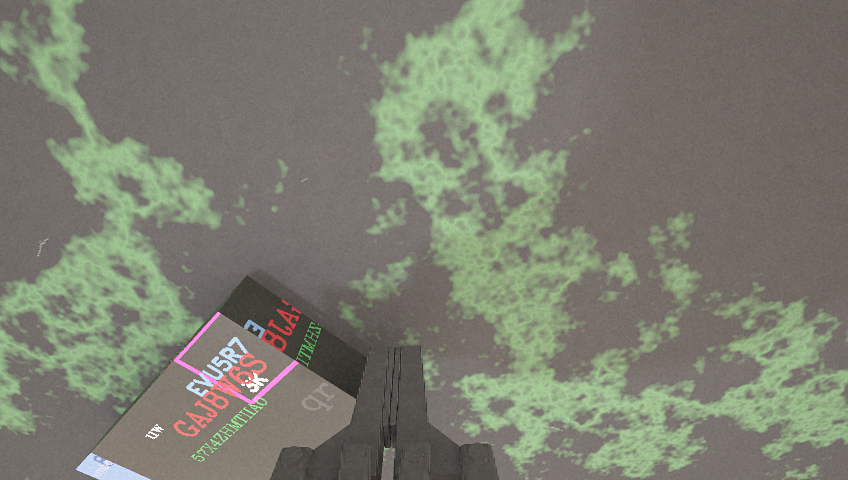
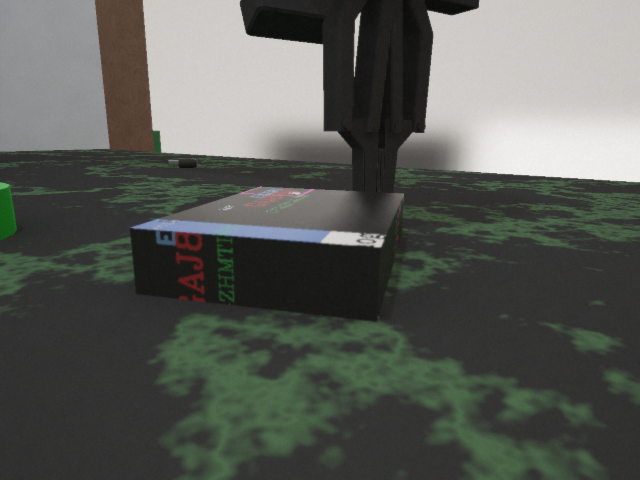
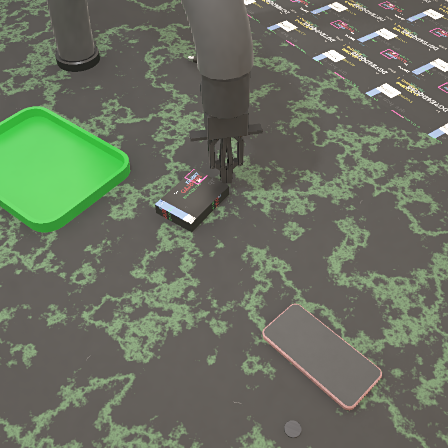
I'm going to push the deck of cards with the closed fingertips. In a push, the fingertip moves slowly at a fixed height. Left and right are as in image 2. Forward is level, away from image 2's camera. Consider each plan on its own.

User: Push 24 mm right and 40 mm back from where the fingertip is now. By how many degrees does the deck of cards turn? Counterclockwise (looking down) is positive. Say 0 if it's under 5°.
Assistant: -25

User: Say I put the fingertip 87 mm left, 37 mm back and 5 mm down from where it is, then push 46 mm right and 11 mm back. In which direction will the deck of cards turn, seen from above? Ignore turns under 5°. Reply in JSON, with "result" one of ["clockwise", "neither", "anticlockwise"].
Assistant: {"result": "clockwise"}

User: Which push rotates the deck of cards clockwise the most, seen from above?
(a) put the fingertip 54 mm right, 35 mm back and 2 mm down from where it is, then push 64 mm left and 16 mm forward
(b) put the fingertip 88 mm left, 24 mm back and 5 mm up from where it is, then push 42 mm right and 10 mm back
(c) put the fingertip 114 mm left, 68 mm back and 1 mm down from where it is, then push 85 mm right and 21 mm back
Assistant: (b)

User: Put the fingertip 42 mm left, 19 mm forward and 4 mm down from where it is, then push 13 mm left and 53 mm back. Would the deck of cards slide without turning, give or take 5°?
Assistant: No

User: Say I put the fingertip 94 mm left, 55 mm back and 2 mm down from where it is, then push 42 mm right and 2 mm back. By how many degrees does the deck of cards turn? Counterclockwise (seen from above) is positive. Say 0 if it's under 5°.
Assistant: 0

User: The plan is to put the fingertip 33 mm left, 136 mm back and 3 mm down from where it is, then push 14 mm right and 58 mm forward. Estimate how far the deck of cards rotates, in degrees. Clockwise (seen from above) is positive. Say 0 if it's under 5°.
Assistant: -21
